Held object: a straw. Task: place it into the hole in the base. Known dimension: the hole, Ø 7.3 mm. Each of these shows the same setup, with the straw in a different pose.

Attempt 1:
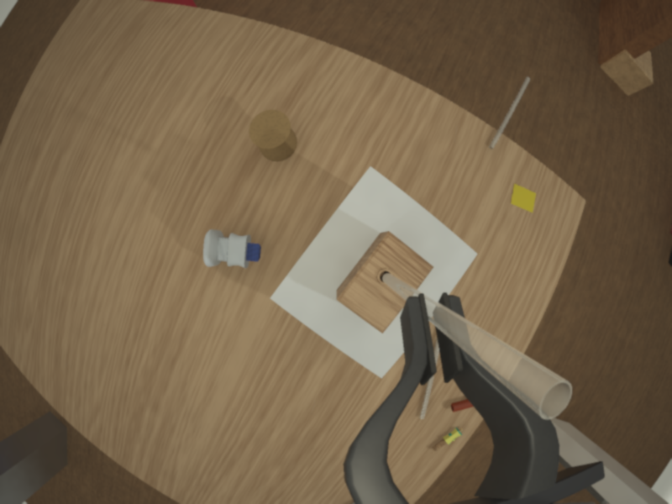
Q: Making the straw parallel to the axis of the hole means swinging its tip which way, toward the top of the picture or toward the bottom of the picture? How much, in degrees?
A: 0°
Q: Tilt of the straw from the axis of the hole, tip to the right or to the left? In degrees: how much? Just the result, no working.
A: 0°
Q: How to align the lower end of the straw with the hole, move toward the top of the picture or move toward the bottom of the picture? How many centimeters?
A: 0.00 cm
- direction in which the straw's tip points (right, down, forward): [0.00, -0.03, 1.00]

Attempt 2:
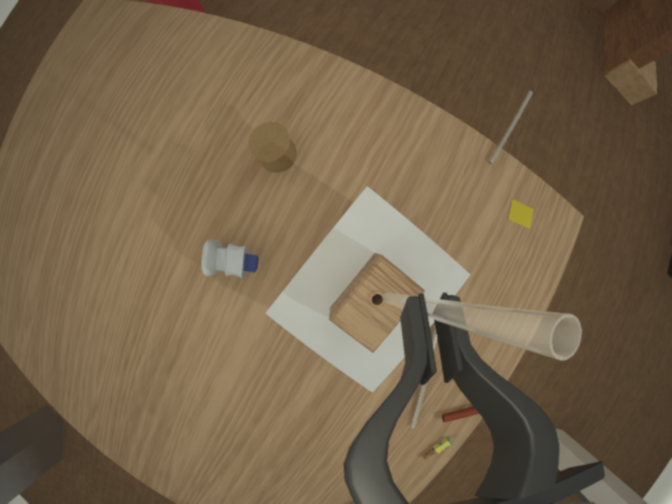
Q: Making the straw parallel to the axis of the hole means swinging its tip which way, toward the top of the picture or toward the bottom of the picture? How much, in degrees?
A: 8° up
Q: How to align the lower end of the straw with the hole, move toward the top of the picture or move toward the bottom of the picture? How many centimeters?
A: 0.35 cm down
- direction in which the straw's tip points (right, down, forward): [0.00, 0.11, 0.99]

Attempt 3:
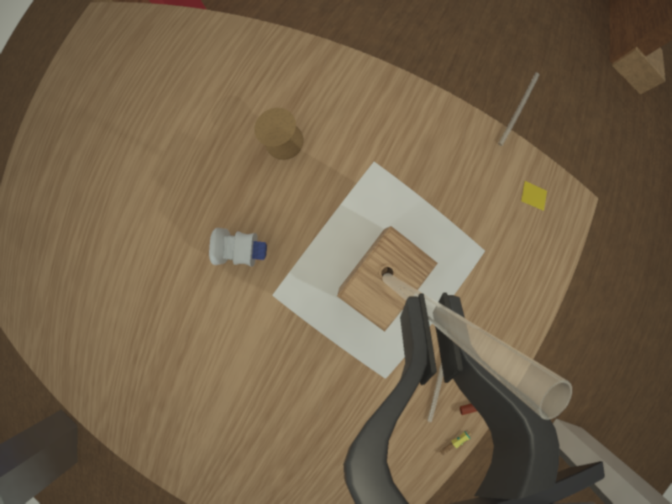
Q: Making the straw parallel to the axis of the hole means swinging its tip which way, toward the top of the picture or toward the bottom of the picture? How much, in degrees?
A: 0°
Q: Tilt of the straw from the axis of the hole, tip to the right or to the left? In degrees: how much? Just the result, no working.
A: 3° left
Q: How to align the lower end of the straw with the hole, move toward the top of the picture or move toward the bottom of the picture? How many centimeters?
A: 0.30 cm up
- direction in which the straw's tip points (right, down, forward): [0.00, -0.03, 1.00]

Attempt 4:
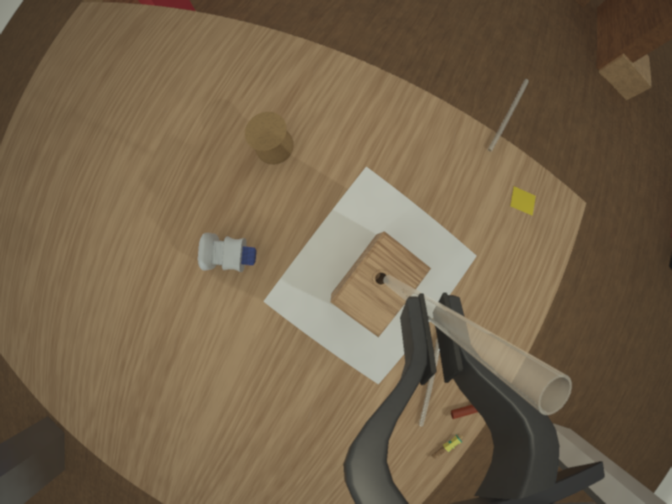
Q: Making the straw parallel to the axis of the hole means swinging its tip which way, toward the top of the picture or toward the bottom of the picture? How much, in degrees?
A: 1° down
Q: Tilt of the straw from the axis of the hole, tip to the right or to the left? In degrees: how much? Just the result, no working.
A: 0°
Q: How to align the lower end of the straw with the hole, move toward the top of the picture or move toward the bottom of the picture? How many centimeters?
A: 0.09 cm up
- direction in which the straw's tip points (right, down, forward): [0.01, -0.02, 1.00]

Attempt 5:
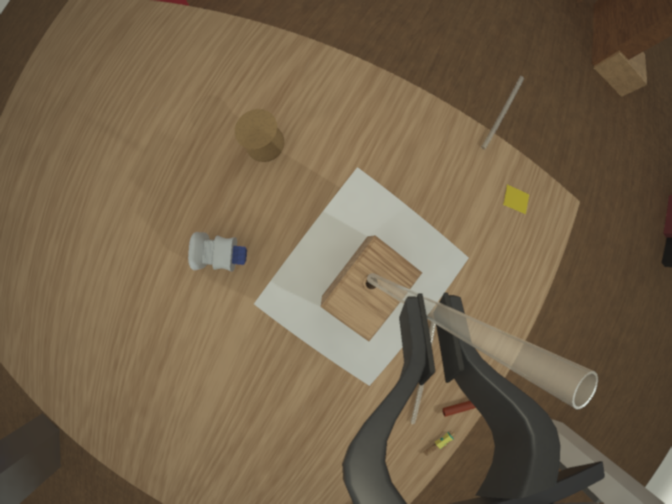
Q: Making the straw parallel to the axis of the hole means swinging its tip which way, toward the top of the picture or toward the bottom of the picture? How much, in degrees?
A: 0°
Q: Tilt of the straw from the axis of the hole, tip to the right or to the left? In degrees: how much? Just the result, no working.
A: 5° left
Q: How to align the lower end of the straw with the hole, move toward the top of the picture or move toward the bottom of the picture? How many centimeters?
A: 0.30 cm down
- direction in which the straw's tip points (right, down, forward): [-0.11, -0.04, 0.99]

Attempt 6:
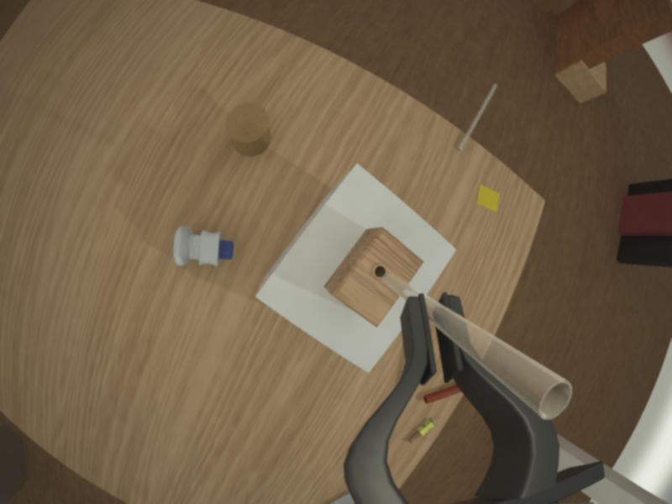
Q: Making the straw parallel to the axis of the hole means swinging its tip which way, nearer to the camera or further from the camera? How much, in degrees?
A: 10° nearer
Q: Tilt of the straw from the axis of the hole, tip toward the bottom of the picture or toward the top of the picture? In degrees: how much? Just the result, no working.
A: 3° up
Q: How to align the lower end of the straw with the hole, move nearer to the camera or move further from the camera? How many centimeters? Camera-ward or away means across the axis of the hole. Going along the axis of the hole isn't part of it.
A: 0.13 cm nearer
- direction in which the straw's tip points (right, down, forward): [0.00, -0.03, 1.00]

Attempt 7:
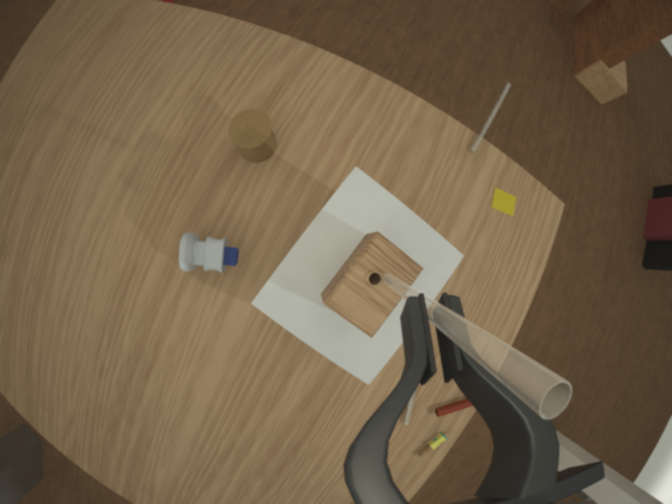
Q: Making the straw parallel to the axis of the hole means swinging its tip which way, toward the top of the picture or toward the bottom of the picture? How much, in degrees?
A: 1° down
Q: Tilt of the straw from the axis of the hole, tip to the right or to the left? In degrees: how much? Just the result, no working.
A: 5° right
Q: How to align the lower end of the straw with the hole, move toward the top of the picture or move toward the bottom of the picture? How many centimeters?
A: 0.03 cm down
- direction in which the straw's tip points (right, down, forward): [0.00, -0.03, 1.00]
